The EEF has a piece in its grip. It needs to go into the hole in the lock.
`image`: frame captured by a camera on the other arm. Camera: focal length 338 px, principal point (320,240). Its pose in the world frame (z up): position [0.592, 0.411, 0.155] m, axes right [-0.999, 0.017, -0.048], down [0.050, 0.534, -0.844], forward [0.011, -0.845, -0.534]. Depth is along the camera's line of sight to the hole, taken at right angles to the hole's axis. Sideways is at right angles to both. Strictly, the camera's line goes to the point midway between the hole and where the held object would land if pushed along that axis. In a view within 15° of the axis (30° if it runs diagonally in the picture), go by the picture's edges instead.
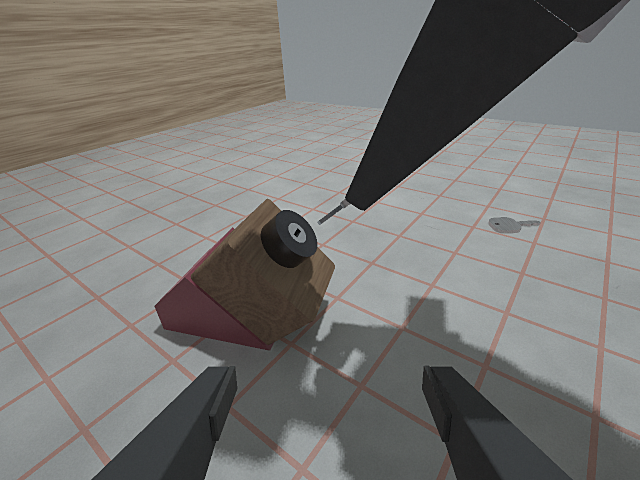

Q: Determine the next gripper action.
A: Tilt the piece's tail end 3° to the far side, pivoting on its leading end. Turn it 14° counterclockwise, as seen from its tail end. Move the piece 3 mm toward the top of the picture and 2 mm to the far side. Then push it straight in.
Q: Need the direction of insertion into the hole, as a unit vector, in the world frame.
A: [0.71, -0.21, -0.68]
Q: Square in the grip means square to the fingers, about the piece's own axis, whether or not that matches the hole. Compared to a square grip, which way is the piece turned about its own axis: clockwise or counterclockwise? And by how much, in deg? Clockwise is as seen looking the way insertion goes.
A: Unclear from this view: probably between 36° clockwise and 2° clockwise. I'd look again from closer, or from another side.
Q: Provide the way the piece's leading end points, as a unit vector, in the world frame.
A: [0.70, -0.26, -0.67]
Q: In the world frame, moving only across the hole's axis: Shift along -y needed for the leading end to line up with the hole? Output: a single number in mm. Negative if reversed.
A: 3
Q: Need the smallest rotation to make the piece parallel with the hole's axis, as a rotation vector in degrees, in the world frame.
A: [2, 0, 2]
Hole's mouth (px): (297,232)
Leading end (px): (319,223)
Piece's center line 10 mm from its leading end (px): (332,213)
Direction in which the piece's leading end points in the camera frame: [-0.67, 0.46, 0.58]
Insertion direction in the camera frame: [-0.68, 0.49, 0.55]
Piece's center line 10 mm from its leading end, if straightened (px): (332,212)
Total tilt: 3°
